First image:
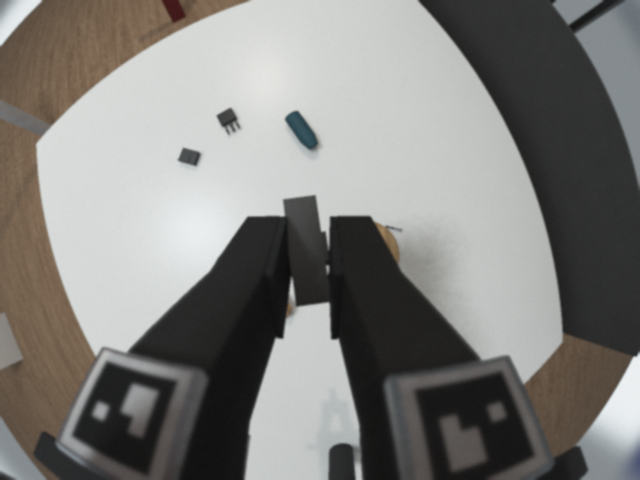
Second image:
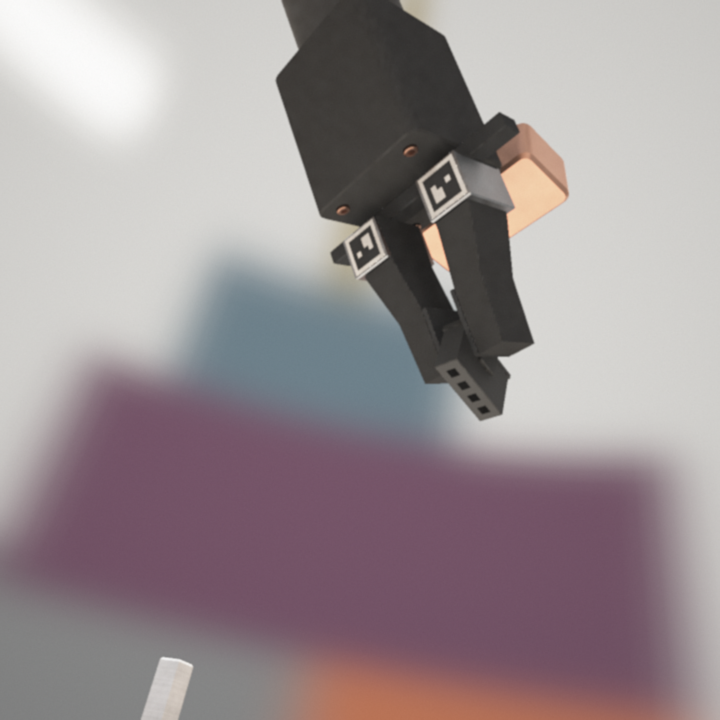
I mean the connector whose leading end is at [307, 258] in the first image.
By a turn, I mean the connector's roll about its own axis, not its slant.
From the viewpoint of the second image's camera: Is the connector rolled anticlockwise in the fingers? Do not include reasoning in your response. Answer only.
no
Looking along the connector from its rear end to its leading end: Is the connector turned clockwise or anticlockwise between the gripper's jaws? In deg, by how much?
anticlockwise, 8 deg
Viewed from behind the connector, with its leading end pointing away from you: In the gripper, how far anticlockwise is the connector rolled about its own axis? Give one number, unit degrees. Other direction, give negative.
8
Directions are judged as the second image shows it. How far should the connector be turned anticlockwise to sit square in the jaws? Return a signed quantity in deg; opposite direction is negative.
8
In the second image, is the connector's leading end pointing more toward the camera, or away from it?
toward
